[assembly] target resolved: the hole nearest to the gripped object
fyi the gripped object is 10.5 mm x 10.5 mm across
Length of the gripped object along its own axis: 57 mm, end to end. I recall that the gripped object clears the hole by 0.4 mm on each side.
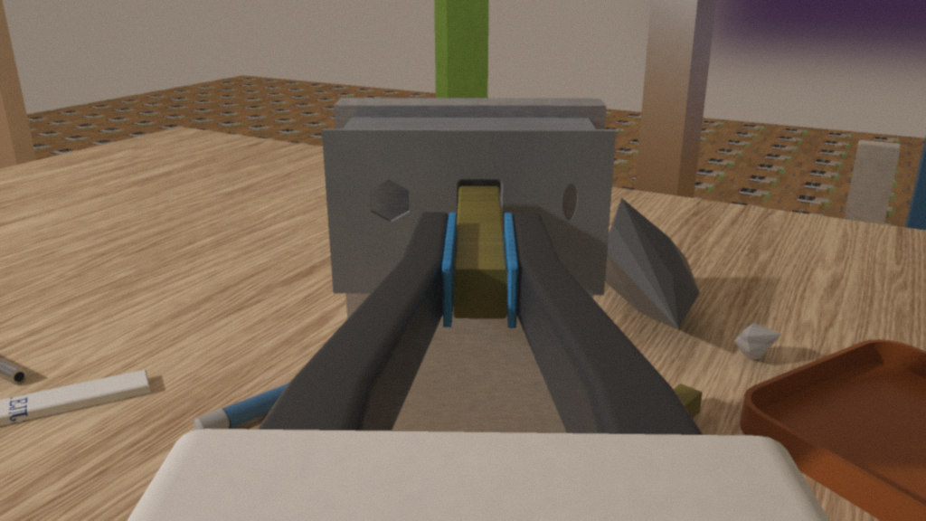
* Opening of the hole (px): (479, 201)
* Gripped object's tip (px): (479, 205)
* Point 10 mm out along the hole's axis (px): (479, 213)
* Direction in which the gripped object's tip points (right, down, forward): [0.01, -0.37, 0.93]
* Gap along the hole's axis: 3.2 mm
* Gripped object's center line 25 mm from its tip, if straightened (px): (479, 238)
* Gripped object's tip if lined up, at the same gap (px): (479, 205)
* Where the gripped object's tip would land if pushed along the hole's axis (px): (479, 202)
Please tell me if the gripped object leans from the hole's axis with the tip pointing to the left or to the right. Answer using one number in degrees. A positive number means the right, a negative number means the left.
0
